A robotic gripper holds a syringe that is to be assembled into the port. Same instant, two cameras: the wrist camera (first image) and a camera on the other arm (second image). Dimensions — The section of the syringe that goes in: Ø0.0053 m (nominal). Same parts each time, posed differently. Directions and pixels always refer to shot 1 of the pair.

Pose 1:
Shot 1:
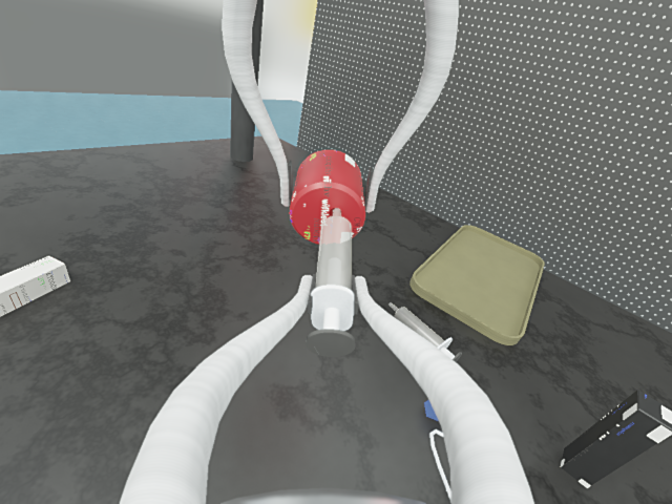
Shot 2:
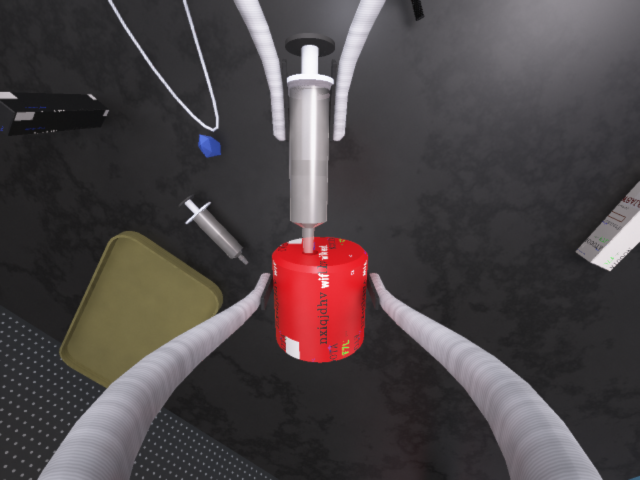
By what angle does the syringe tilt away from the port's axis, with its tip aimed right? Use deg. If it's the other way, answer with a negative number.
1
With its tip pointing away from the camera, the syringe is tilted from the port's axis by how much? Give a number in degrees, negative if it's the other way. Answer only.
-5
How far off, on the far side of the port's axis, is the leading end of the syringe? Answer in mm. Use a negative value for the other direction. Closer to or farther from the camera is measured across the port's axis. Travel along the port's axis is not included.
-2.1

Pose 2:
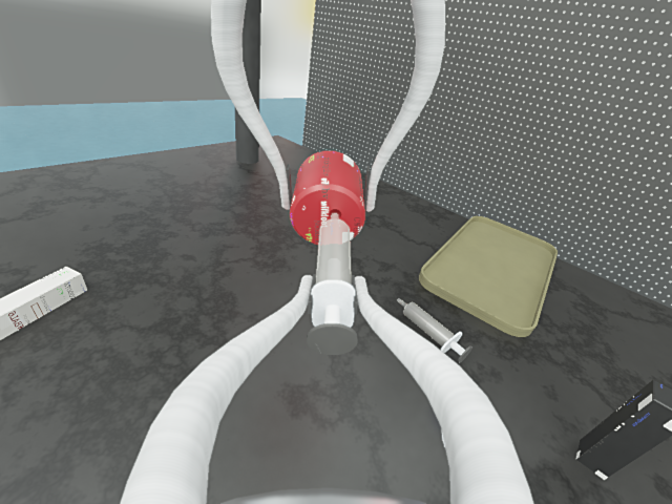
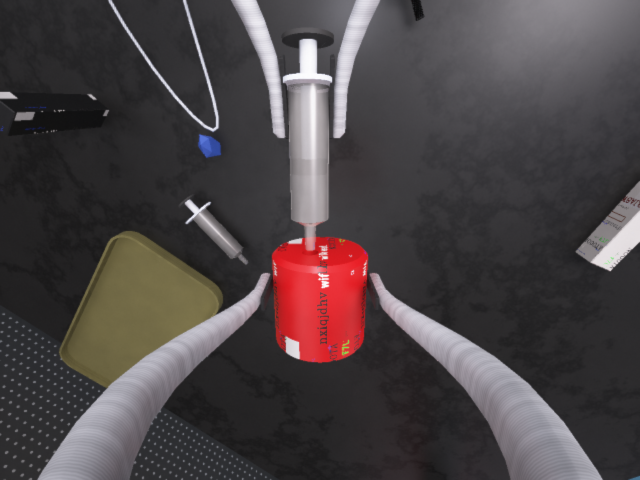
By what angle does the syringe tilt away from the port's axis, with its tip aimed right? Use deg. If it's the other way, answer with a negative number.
0
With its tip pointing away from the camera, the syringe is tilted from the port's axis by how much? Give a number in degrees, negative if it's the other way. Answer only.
0
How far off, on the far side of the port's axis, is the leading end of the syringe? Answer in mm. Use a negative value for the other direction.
0.0

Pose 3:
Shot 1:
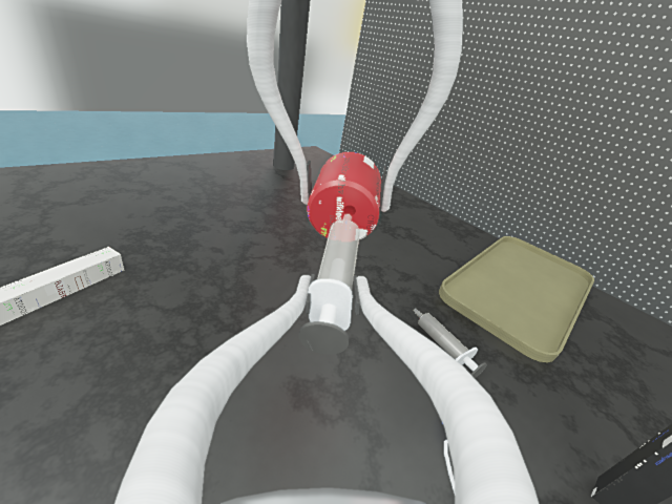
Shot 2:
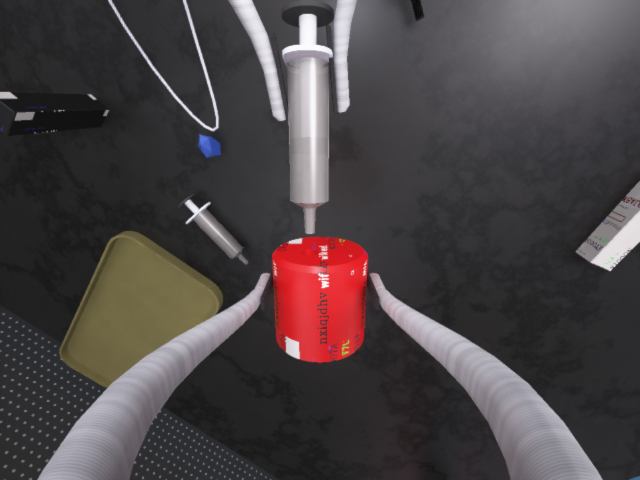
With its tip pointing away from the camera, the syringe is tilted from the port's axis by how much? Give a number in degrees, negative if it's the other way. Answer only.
-2
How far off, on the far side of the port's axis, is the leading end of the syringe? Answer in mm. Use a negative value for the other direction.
-1.4

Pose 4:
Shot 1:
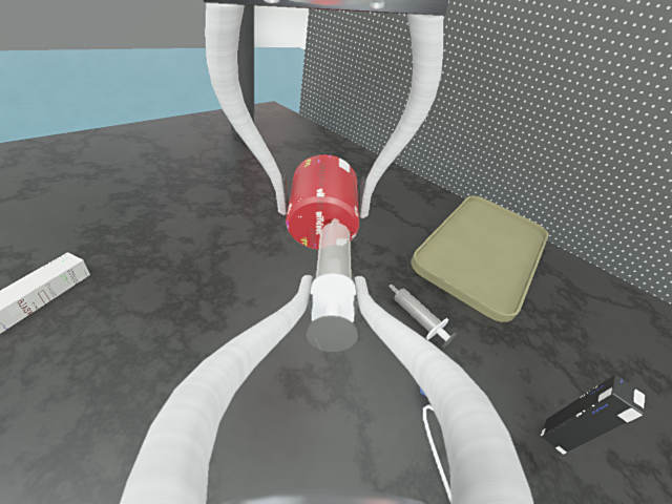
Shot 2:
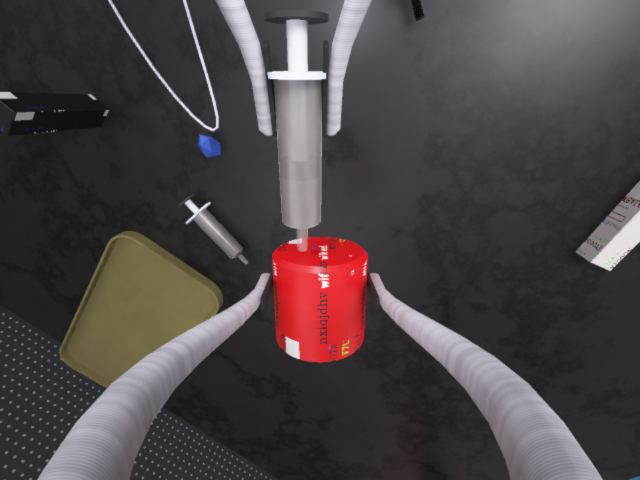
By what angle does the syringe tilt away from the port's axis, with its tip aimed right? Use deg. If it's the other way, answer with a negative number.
0
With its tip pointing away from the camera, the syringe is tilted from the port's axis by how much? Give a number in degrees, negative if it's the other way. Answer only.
12
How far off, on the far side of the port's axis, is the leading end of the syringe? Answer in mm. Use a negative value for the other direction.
-4.0
